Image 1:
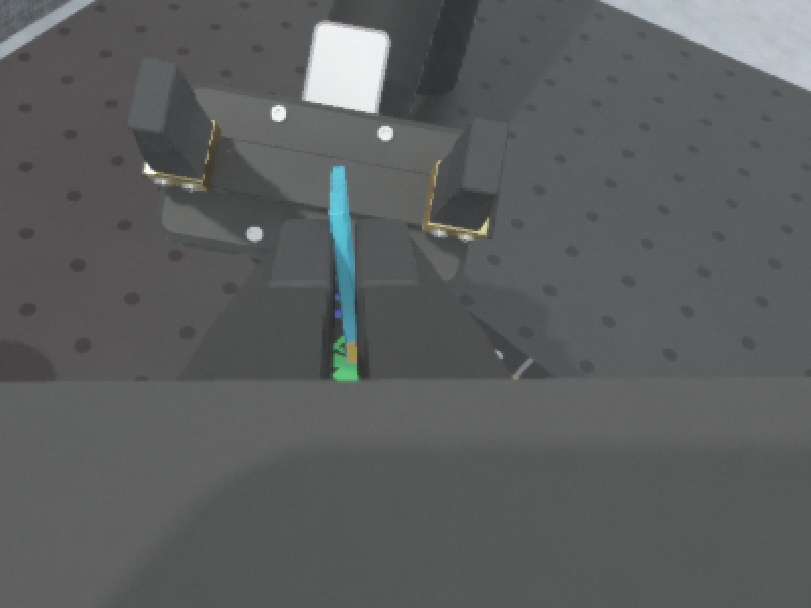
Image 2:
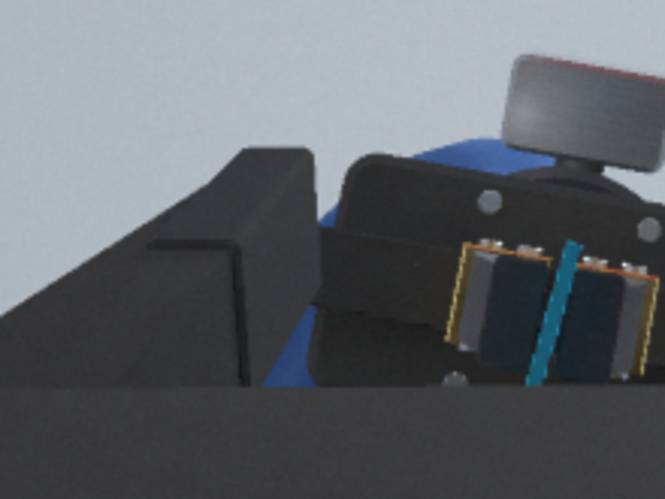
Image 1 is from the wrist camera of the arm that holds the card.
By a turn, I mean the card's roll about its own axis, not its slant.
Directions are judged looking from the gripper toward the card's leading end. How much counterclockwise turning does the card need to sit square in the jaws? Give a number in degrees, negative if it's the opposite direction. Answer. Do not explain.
-6

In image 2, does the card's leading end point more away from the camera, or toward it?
Toward
